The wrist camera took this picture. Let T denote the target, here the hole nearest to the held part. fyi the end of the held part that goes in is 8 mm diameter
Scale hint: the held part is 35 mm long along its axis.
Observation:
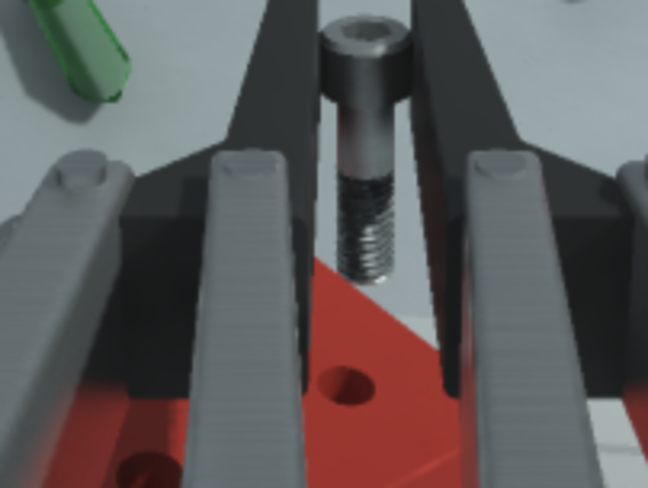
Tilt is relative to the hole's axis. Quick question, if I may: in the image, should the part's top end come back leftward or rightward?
It should come back 7° rightward.
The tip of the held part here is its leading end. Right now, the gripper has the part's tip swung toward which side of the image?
Right
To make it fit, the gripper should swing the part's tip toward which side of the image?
Left
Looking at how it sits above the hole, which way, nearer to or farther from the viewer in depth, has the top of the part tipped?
Toward the viewer
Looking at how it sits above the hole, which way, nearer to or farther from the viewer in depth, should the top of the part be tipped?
Away from the viewer
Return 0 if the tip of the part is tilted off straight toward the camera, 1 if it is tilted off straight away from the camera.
1
